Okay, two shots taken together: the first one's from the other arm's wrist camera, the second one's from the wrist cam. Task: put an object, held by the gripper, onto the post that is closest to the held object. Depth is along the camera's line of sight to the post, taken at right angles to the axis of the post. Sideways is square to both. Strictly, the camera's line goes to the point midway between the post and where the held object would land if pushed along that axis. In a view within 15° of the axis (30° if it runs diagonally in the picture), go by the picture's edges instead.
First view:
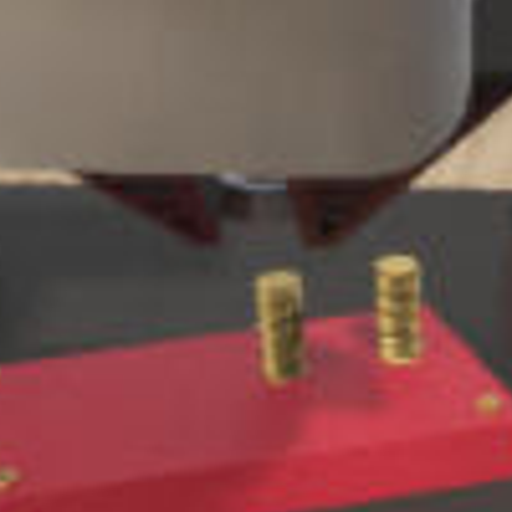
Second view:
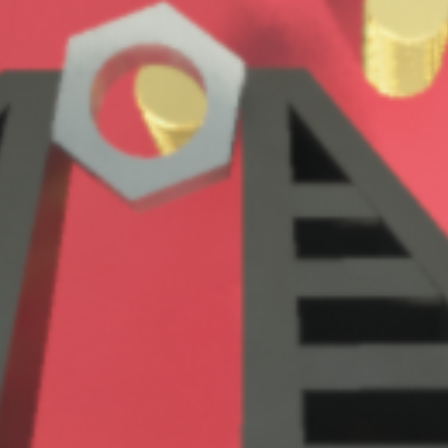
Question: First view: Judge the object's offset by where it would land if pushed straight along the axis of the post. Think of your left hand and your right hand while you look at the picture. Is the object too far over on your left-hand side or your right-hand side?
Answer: It's too far over on the left-hand side.

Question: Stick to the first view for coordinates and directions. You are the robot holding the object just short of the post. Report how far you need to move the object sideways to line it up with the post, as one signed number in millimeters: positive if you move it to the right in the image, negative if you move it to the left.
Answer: +1 mm

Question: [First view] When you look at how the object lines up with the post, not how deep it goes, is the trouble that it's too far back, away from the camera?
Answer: No
